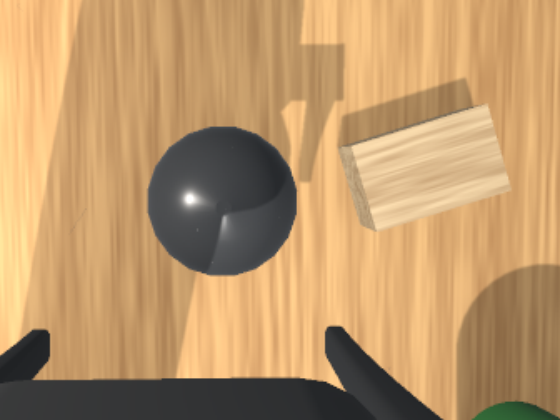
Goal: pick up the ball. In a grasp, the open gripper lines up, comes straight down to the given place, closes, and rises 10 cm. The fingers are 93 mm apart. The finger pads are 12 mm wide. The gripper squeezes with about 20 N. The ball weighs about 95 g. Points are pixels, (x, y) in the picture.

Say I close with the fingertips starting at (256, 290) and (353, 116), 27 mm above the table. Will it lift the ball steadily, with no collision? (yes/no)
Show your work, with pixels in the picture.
Way in: clear.
The fingers overlap it by 24 mm from their tips.
They only catch its edge, so the first finger pushes it aside.
Answer: no
